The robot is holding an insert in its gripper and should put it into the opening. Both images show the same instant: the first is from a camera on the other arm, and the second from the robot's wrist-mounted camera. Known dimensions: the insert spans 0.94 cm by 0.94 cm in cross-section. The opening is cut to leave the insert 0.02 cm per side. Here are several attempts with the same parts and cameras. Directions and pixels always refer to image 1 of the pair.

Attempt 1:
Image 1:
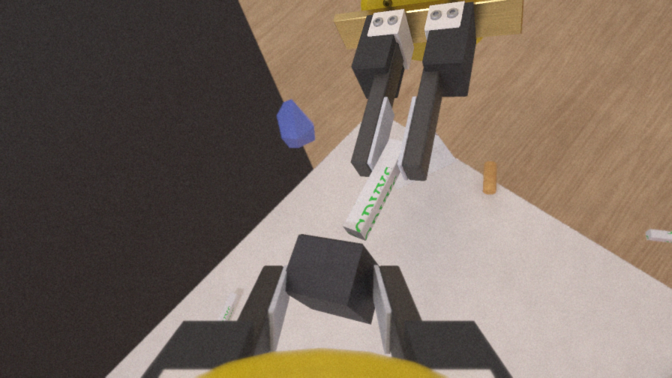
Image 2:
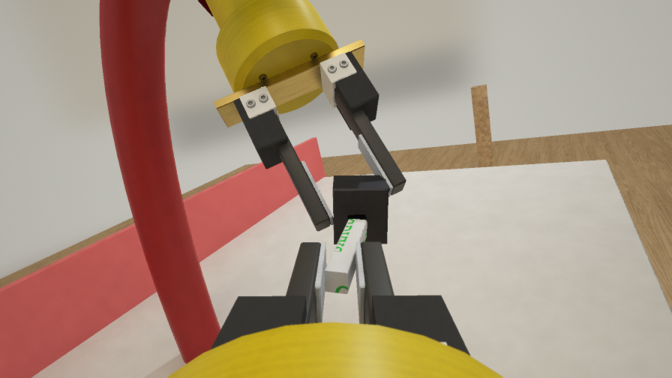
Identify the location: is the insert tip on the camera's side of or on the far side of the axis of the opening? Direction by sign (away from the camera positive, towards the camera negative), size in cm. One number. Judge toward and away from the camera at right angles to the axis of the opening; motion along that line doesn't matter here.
-0.16
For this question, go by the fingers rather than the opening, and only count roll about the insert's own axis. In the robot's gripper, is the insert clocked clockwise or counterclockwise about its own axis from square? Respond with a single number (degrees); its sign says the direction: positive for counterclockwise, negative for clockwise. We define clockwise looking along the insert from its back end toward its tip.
0
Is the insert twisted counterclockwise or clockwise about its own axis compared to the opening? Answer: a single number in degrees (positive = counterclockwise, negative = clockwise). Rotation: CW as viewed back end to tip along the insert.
0
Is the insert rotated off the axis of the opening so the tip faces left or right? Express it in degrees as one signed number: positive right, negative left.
-11
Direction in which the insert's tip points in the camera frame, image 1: [-0.46, 0.82, -0.32]

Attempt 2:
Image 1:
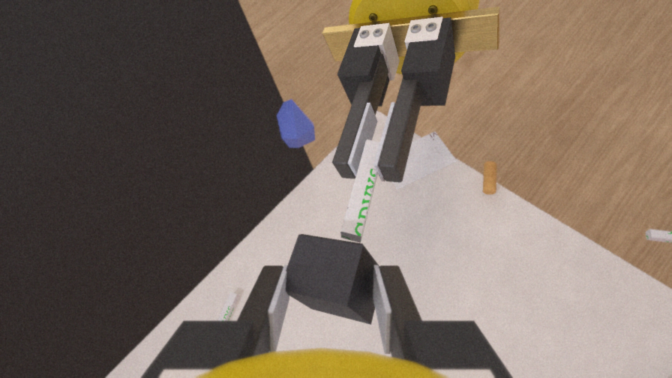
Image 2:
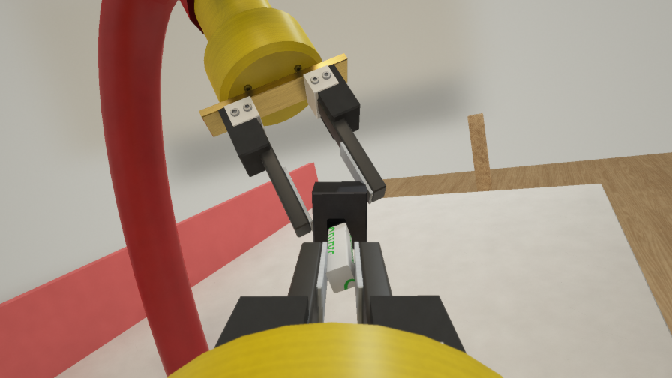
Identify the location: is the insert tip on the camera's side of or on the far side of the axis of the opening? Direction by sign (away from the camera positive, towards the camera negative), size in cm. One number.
0.10
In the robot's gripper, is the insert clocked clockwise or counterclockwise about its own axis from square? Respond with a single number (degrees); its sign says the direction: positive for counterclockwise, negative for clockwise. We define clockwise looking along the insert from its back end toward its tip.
20
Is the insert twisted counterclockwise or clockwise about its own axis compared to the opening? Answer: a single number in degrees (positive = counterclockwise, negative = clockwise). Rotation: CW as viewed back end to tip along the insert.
20
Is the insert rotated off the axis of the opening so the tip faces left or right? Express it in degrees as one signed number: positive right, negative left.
1
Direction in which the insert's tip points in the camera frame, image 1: [-0.26, 0.87, -0.41]
